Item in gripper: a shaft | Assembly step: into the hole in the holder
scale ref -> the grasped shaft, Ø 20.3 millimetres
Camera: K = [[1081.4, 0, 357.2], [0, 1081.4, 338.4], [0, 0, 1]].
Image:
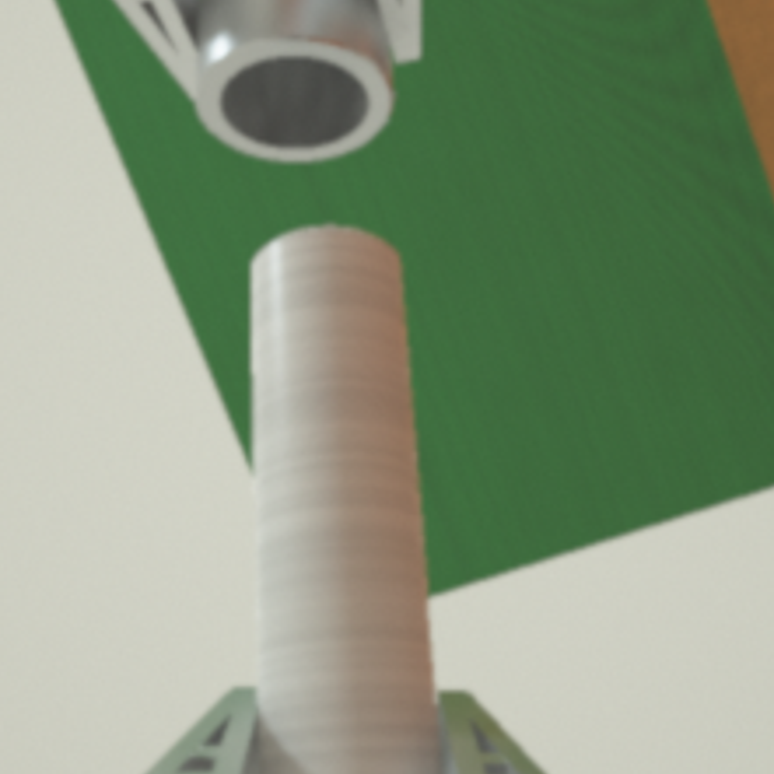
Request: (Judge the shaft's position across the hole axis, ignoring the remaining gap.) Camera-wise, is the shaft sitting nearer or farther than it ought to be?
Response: farther

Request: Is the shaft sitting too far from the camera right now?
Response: Yes

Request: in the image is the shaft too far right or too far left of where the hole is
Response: too far right

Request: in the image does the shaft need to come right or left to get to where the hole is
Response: left
